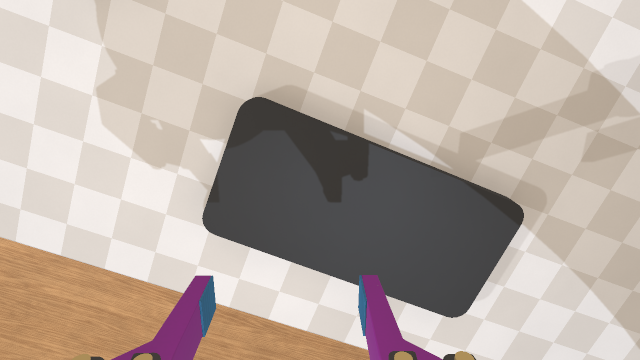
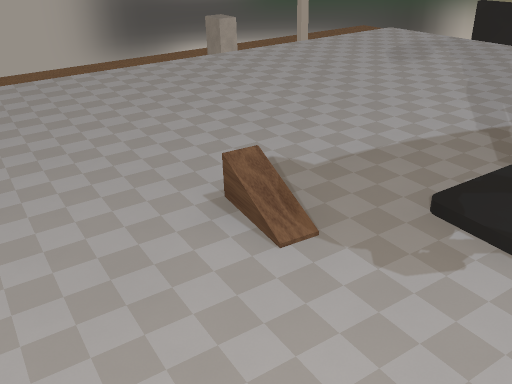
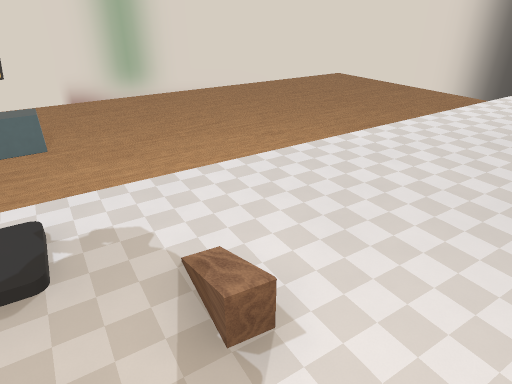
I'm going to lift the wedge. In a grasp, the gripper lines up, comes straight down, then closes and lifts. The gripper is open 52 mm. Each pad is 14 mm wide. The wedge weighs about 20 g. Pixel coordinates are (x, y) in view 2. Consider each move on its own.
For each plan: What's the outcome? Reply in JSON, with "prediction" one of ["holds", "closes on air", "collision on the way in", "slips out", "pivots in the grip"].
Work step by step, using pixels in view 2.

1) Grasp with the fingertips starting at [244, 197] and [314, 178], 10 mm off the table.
Way in: a finger hits the wedge at [235, 173].
Answer: {"prediction": "collision on the way in"}

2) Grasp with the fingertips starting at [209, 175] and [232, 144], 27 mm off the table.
Way in: clear.
The fingers overlap it by 5 mm from their tips.
They meet a corner or a slope.
That's too steep for friction to hold.
Answer: {"prediction": "slips out"}

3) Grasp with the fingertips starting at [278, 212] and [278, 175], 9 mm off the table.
Way in: a finger hits the wedge at [267, 208].
Answer: {"prediction": "collision on the way in"}
